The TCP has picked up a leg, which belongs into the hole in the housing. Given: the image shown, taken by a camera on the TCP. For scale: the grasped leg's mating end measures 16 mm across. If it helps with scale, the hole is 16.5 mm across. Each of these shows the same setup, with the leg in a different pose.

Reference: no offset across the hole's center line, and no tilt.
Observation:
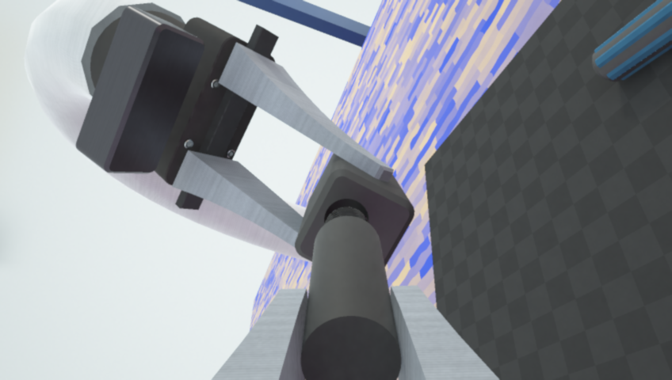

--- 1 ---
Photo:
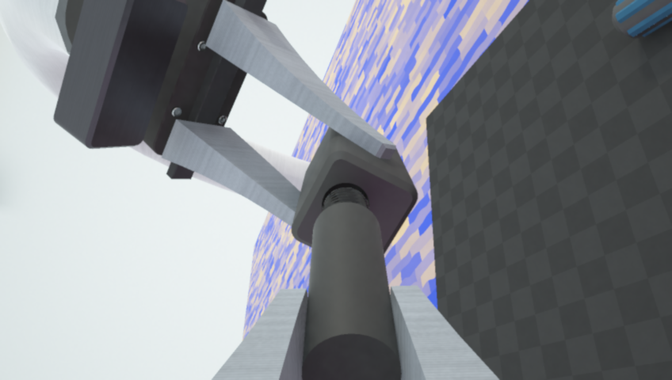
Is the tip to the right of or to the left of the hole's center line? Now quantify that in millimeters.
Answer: right, 0.1 mm
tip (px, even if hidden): (345, 208)
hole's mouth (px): (345, 205)
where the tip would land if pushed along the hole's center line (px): (345, 205)

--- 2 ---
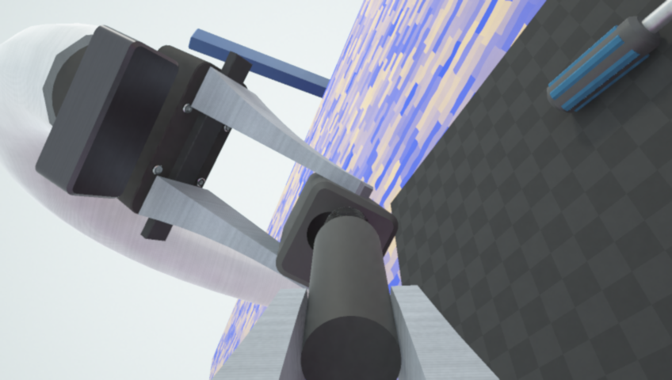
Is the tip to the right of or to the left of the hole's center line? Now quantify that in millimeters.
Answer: right, 5.5 mm
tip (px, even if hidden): (346, 228)
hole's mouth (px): (329, 234)
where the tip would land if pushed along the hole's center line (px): (345, 225)
